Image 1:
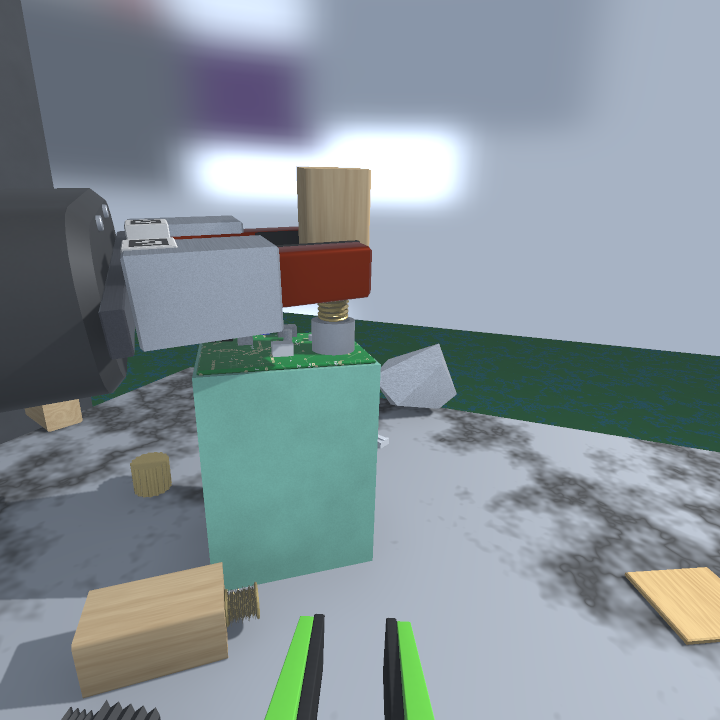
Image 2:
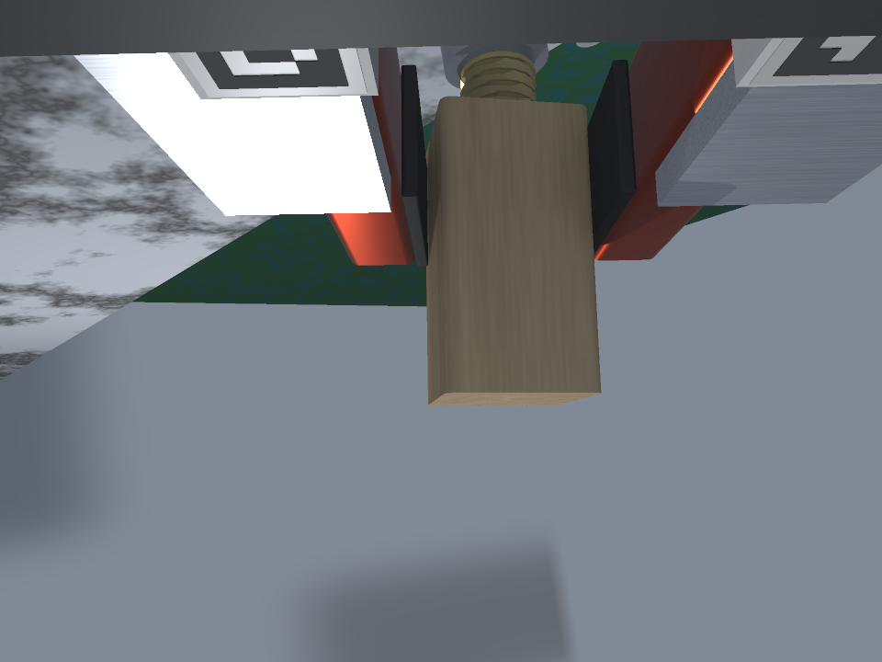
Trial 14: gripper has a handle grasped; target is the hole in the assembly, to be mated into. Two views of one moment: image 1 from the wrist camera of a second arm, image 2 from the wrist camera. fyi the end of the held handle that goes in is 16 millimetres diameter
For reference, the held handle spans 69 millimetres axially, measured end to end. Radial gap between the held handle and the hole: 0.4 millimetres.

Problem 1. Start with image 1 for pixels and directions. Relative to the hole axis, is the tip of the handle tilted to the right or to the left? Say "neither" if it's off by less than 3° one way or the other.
neither
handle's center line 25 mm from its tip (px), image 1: (332,267)
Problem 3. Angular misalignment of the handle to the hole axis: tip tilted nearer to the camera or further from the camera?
further
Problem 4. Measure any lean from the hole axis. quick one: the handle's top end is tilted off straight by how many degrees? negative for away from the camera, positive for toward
+9°
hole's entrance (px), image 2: (496,65)
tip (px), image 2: (497,71)
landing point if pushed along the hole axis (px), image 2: (496,64)
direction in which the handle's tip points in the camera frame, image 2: [-0.02, -0.98, 0.17]
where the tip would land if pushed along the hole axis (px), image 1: (333,319)
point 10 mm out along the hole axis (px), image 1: (333,299)
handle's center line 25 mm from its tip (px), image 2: (501,183)
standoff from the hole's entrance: 1.4 mm
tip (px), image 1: (333,316)
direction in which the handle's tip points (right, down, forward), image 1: [-0.02, 0.90, 0.44]
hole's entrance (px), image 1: (333,319)
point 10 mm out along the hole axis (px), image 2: (504,110)
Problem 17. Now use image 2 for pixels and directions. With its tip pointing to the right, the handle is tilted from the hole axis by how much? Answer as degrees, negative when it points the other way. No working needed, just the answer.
7
